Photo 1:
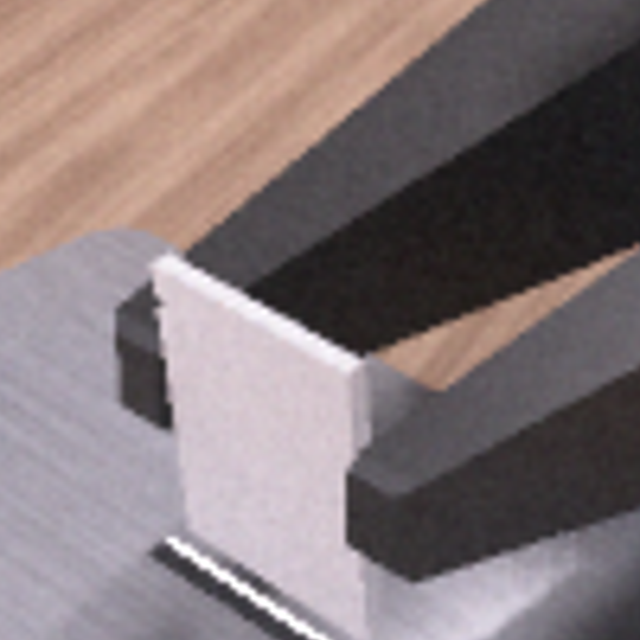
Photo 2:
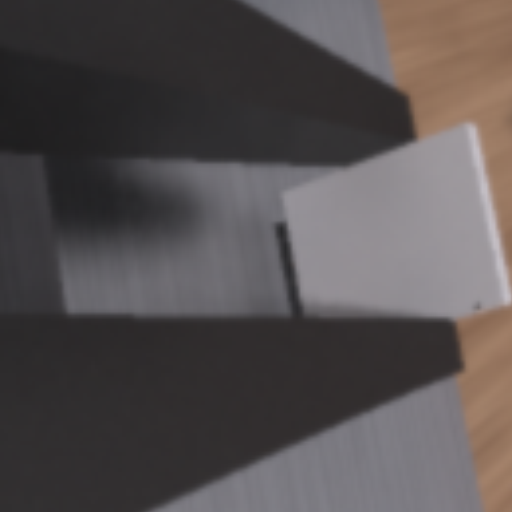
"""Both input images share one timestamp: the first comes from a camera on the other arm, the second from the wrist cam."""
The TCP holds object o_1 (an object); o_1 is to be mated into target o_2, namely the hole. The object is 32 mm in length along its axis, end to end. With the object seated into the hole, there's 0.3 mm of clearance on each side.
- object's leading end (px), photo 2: (300, 274)
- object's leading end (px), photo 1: (284, 582)
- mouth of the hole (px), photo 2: (297, 303)
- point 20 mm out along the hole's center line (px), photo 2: (399, 267)
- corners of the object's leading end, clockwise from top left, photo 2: (280, 193), (289, 194), (319, 357), (310, 357)
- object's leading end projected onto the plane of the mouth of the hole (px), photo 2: (283, 280)
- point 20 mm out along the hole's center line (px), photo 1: (243, 433)
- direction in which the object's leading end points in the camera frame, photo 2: [-0.81, 0.25, 0.54]

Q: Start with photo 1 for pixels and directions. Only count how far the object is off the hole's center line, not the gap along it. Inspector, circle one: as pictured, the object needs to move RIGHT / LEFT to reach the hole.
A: Left

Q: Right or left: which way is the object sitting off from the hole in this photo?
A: right
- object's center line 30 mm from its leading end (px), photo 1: (256, 329)
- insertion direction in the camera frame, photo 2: [-0.74, 0.25, 0.62]
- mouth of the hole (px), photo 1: (245, 602)
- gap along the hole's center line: 3.4 mm

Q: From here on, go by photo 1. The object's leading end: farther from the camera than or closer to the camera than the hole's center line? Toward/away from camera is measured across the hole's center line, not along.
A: closer

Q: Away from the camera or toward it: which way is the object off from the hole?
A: toward
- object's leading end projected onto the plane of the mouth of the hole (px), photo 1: (284, 610)

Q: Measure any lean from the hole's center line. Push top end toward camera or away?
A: away

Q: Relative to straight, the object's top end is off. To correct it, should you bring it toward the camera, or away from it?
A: away
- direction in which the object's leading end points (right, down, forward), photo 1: [0.01, 0.74, 0.67]
